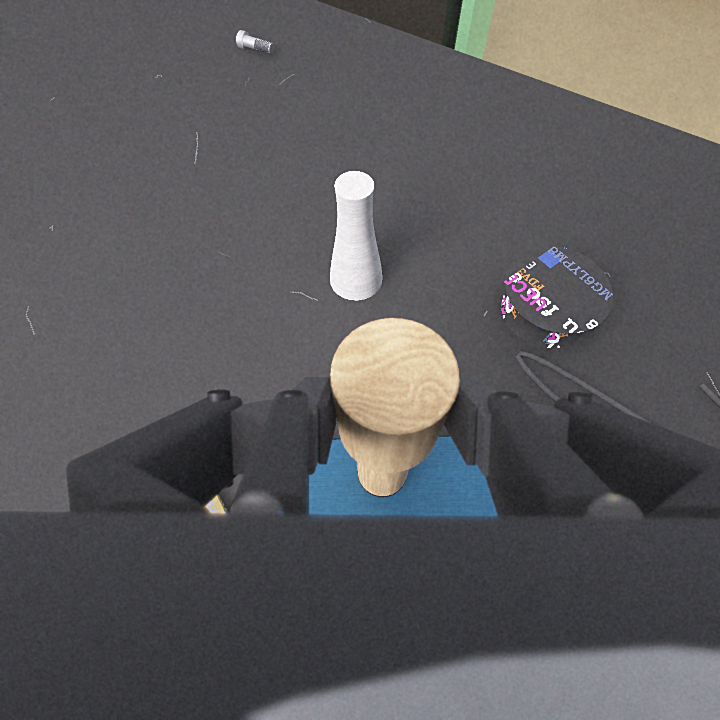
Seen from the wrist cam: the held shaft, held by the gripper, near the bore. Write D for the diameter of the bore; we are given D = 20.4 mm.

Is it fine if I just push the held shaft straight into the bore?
Yes. It's lined up and straight, so guide it straight in.

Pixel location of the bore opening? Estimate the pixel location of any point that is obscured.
x=382, y=472

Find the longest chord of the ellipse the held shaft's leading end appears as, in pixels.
40 px

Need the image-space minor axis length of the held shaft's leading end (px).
39 px

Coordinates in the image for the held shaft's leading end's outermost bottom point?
x=382, y=492

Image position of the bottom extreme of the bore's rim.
x=382, y=497

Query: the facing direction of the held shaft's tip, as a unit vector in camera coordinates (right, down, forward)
[0.01, 0.45, 0.90]

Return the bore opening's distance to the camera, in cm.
20.4 cm

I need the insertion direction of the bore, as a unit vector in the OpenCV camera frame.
[0.00, 0.45, 0.89]

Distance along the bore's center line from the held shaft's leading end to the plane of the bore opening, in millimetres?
Can't tell exactly when looking along the axis: roughly 0 to 11 mm. A side view would settle it.

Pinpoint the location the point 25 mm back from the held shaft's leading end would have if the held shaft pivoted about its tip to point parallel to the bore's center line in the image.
x=384, y=455

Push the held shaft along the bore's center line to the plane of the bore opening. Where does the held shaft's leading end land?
x=382, y=472
